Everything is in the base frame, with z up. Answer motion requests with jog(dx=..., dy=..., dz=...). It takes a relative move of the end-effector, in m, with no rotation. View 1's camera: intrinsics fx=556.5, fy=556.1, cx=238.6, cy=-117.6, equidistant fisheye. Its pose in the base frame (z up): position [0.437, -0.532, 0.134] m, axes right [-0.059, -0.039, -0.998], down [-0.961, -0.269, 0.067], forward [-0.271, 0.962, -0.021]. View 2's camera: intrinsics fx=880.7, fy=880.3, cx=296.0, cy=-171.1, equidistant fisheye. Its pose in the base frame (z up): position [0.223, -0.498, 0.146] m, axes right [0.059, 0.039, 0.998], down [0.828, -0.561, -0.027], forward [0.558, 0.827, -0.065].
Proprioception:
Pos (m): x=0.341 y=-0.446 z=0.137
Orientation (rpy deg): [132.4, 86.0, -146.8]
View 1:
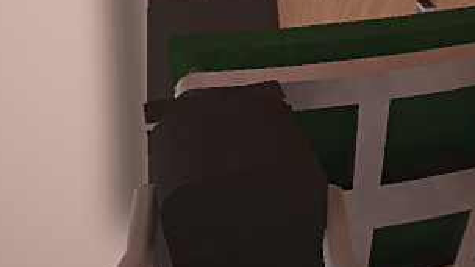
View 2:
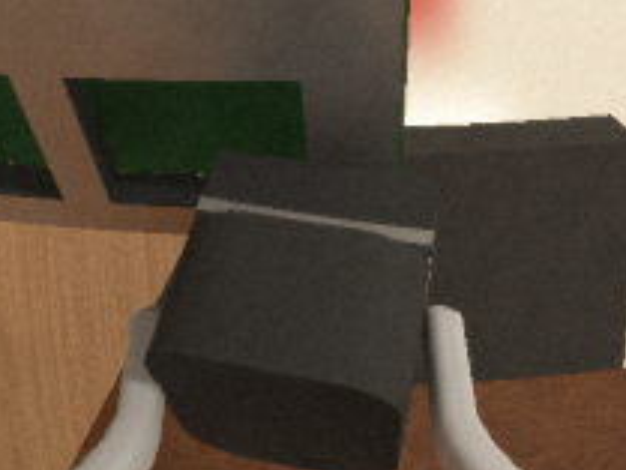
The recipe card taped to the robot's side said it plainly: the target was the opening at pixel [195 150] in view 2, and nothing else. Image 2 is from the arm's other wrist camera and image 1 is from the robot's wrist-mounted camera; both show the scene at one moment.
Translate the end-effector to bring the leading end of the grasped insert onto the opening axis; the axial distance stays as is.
jog(dx=-0.013, dy=0.000, dz=-0.020)
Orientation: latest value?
[132.4, 86.0, -146.8]
